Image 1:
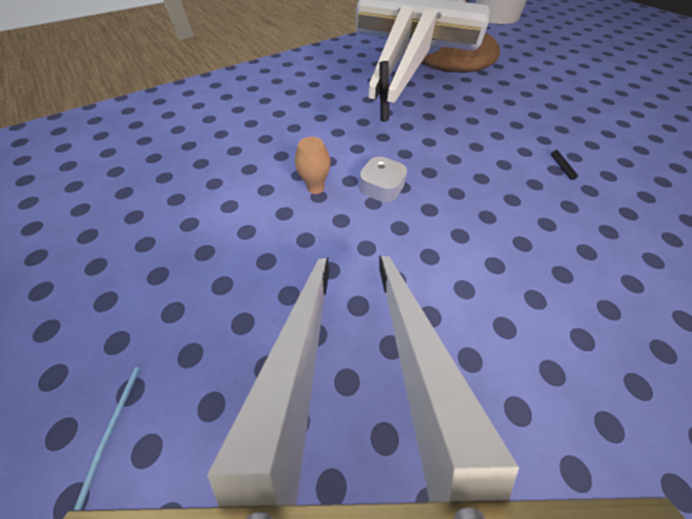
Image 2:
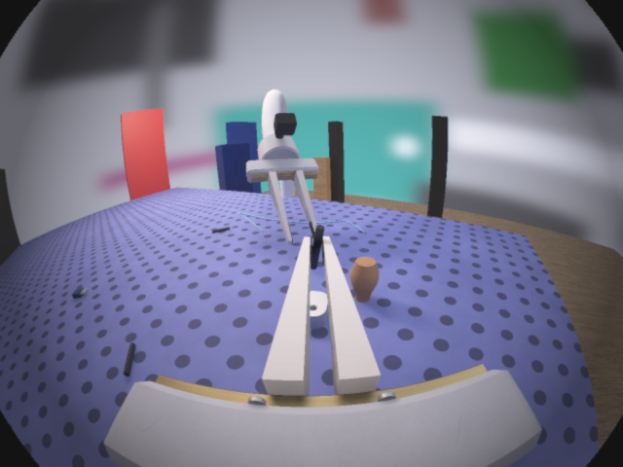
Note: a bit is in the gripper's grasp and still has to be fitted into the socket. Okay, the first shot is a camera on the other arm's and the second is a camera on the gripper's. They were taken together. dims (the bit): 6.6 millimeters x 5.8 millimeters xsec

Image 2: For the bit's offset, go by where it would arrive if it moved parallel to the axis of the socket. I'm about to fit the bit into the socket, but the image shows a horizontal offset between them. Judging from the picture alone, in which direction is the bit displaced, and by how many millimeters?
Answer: Right, 2 mm.
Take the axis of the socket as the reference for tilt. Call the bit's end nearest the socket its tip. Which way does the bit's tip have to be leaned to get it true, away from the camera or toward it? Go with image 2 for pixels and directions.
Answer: Toward
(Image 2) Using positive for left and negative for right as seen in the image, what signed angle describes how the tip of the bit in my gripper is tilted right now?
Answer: 10°
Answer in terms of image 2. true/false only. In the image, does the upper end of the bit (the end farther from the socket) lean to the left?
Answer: false
